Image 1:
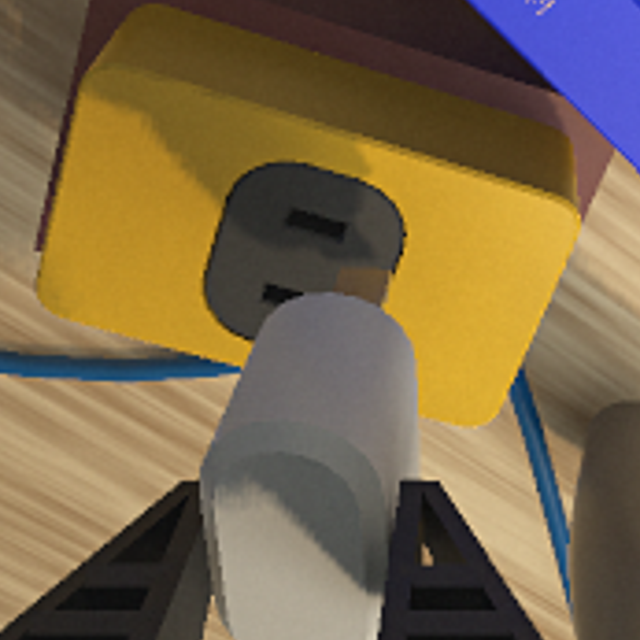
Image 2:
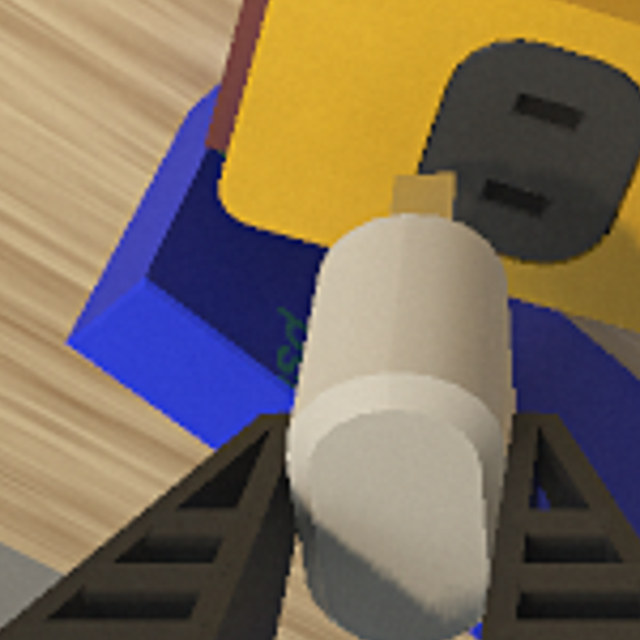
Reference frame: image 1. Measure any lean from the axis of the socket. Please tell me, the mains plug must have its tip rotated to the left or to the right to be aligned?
To the left.
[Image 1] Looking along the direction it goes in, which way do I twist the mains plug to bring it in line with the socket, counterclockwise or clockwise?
Twist it 20° clockwise.
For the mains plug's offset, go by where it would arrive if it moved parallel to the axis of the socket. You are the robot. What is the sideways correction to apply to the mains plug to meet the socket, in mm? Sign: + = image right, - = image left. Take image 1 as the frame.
-9.8 mm
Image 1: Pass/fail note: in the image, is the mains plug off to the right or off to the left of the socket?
Off to the right
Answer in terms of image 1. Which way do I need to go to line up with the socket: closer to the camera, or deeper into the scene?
Deeper into the scene.
